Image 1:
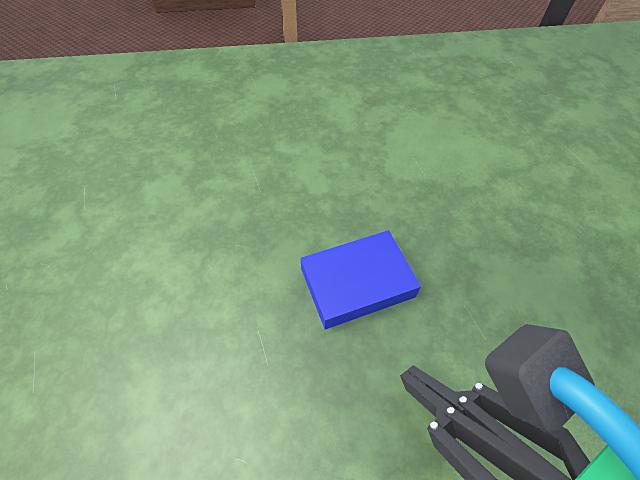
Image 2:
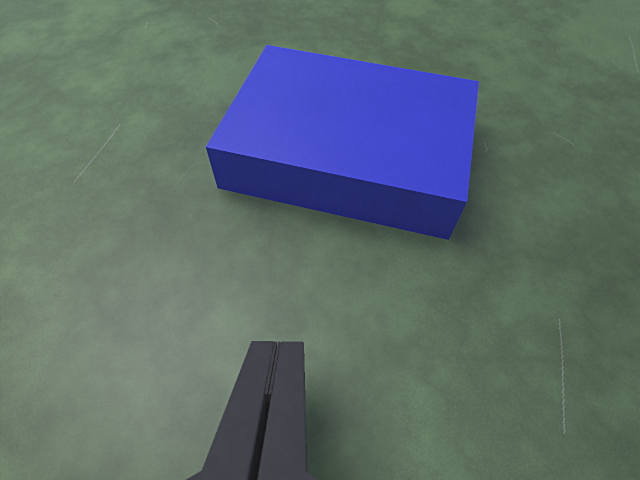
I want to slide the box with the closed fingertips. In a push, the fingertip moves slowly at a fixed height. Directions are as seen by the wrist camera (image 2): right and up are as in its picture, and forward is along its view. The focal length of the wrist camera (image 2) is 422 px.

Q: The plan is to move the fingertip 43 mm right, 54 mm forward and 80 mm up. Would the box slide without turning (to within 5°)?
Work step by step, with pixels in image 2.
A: The push goes from (277, 367) to (399, 123).
In image 2, it goes mostly up.
The center of mass is at (349, 134). Projected to the push's height, it's at (350, 129).
The push's line passes right of the center of mass.
Pushing up, right of the center of mass, turns it counterclockwise.
Answer: No.

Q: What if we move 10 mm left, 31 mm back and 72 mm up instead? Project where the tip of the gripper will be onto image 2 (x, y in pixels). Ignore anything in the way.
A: (211, 45)
